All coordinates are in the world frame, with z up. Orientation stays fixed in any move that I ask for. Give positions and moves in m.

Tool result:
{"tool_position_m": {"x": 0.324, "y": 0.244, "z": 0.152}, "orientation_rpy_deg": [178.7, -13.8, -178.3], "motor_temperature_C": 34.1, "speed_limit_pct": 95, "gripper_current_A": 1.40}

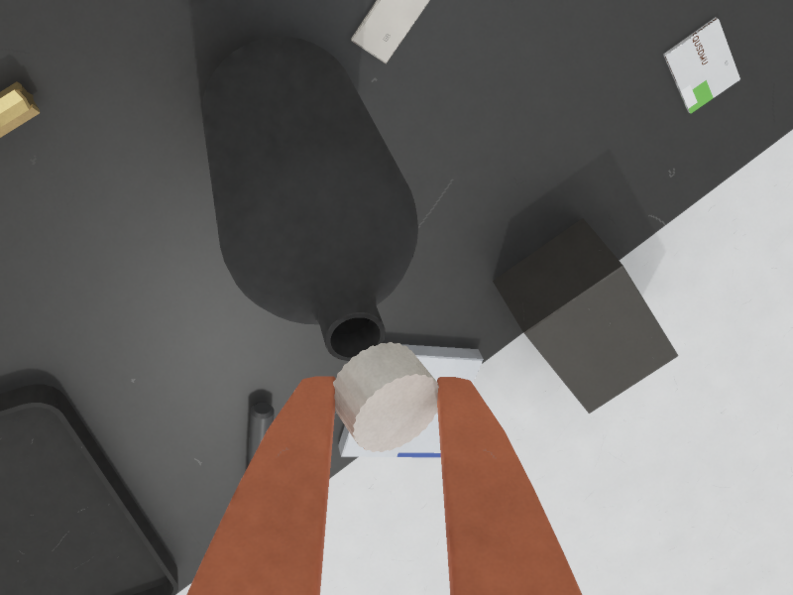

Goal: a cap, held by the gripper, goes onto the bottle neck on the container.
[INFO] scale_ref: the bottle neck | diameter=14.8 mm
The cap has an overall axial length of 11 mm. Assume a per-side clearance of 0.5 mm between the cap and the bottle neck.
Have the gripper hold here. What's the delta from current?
{"x": 0.000, "y": 0.000, "z": 0.000}
